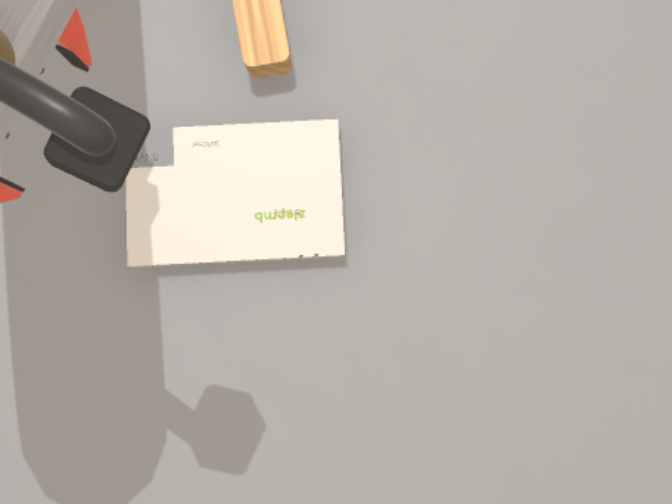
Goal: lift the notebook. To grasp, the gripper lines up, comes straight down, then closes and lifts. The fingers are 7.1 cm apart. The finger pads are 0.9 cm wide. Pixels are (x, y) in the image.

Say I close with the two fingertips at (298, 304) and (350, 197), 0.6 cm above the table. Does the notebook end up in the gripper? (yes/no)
no
